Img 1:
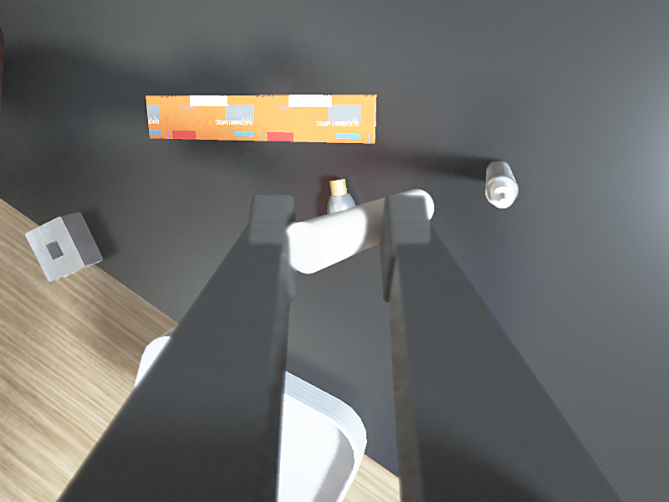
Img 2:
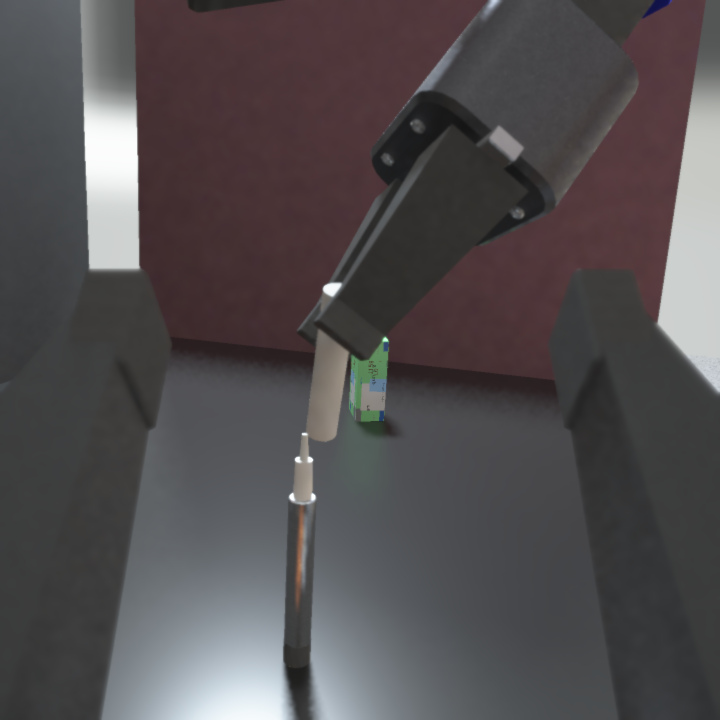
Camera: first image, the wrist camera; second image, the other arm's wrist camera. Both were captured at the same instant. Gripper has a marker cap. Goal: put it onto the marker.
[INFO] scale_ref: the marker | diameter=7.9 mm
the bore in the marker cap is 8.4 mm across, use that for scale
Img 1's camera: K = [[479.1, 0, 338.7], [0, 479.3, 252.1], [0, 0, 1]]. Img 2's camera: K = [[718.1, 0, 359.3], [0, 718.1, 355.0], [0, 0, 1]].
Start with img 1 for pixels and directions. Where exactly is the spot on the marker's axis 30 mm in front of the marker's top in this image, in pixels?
(506, 220)
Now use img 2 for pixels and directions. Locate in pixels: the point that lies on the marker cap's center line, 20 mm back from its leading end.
(327, 387)
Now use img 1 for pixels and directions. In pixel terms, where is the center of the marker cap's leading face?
(417, 206)
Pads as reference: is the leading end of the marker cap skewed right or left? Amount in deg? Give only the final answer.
34 degrees right
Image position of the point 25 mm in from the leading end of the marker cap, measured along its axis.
(377, 221)
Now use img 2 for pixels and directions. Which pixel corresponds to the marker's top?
(304, 434)
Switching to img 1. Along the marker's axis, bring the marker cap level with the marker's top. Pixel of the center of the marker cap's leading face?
(421, 202)
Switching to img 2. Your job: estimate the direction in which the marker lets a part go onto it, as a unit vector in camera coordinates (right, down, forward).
[-0.05, 0.97, 0.23]
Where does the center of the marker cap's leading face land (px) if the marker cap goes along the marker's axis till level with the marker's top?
(320, 457)
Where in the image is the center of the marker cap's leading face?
(321, 432)
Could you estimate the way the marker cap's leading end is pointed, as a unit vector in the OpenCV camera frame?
[-0.14, 0.86, 0.49]
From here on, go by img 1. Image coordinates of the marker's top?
(503, 202)
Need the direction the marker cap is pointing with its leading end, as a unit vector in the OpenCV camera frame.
[0.56, -0.23, 0.80]
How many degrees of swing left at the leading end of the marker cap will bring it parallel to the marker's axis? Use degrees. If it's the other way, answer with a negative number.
17
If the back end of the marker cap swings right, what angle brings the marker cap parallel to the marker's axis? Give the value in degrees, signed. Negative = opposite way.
17
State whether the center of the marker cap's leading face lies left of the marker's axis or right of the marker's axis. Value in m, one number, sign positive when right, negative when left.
-0.026
